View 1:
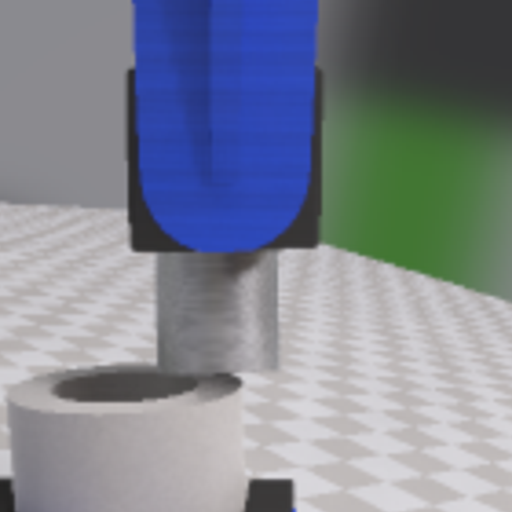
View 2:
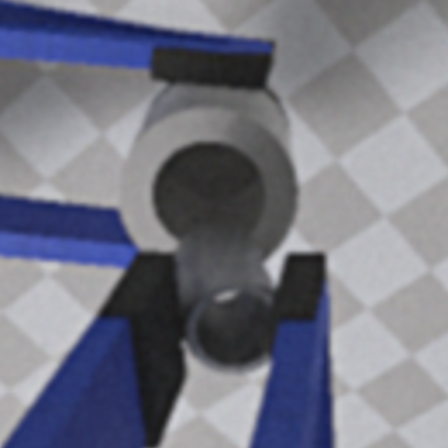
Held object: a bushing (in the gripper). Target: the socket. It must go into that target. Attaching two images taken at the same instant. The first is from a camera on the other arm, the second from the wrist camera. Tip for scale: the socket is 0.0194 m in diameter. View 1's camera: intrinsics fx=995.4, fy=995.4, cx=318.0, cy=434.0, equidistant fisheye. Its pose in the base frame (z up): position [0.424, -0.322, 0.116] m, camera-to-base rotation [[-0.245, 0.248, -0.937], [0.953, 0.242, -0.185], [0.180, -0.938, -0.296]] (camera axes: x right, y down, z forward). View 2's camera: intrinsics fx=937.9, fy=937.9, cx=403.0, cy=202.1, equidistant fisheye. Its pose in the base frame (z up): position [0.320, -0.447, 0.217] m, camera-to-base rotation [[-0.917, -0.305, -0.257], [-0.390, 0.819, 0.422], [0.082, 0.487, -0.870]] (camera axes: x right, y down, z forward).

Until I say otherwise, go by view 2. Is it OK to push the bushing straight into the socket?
Not yet. Swing the bushing's rear end 9° left, pivoting on its leading end. Shift the bushing 2.4 mm left and 11.9 mm towards the camera. Then guide it straight in.
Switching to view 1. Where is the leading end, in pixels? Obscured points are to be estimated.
[218, 371]
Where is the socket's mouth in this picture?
[124, 386]
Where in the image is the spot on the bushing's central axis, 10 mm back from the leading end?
[216, 293]
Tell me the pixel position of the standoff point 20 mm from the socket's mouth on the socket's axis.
[118, 229]
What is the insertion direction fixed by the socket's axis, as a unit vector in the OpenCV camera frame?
[0.00, 0.97, 0.26]
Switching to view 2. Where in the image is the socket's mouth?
[208, 196]
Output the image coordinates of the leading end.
[215, 267]
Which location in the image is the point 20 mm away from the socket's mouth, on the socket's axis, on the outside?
[202, 240]
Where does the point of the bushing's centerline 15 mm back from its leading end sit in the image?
[227, 303]
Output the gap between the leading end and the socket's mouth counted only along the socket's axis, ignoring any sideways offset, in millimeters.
1.4
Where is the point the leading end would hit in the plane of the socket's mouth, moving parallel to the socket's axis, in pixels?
[215, 263]
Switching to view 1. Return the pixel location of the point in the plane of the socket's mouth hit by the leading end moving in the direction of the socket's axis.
[218, 382]
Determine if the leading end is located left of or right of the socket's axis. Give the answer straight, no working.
right
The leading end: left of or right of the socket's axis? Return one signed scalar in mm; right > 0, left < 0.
12.2
